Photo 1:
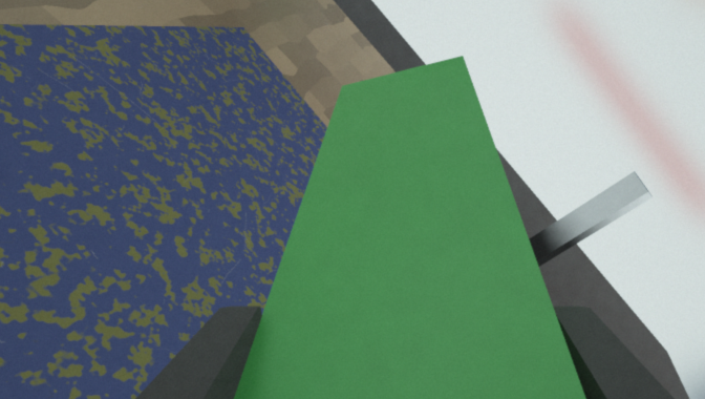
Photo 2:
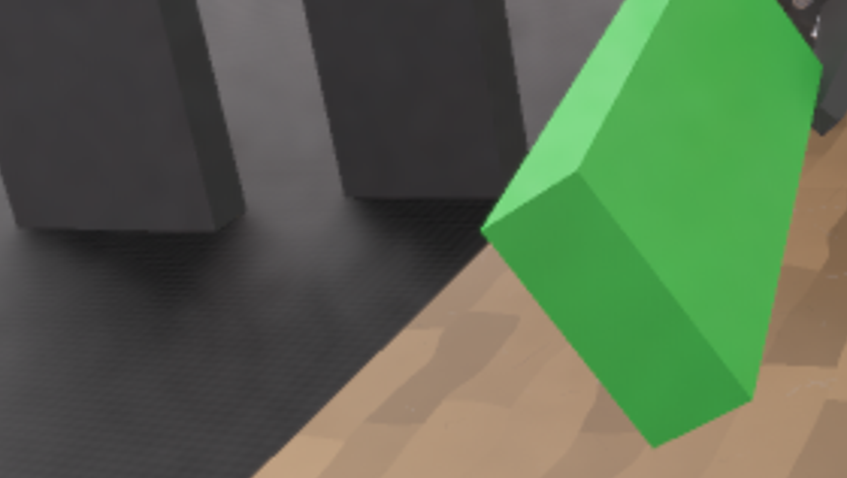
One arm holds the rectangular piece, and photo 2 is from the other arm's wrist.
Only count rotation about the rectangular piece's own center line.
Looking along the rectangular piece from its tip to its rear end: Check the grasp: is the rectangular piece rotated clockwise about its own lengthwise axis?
Yes
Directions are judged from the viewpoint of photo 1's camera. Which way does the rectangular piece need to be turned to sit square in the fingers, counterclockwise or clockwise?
Clockwise
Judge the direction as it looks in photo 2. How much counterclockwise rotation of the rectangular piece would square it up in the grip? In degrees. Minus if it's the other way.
+14
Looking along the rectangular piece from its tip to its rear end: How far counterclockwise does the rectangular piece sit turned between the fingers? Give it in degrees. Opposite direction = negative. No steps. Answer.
-14
